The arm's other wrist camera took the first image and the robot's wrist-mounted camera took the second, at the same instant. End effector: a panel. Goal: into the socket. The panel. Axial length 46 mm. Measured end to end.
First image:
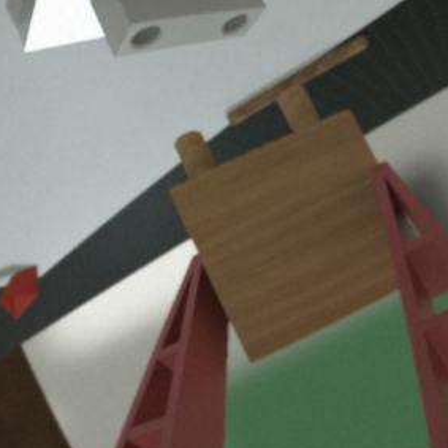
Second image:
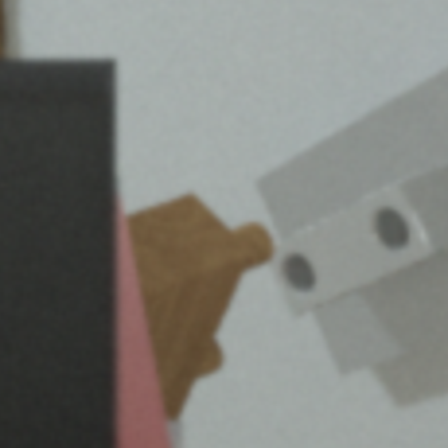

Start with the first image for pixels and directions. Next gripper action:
Turn the panel 29° clockwise, as seen from its rear end. Then slide it straight in.
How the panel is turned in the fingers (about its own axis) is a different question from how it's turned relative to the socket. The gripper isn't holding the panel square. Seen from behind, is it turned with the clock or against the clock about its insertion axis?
It's turned with the clock.
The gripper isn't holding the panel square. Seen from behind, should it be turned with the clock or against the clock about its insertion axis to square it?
It should be turned against the clock.
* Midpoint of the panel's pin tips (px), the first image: (238, 113)
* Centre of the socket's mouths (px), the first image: (193, 30)
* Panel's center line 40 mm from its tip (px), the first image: (326, 292)
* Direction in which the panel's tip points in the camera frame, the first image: [-0.44, -0.89, 0.11]
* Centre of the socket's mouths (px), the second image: (341, 253)
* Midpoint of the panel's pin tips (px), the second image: (235, 298)
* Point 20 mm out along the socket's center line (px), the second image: (245, 293)
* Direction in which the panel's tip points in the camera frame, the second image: [0.77, -0.33, 0.55]
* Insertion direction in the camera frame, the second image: [0.78, -0.34, 0.53]
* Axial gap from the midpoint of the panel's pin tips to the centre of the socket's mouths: 21.9 mm
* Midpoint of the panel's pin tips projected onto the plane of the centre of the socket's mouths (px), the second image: (342, 254)
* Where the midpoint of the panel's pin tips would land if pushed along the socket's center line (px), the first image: (193, 29)
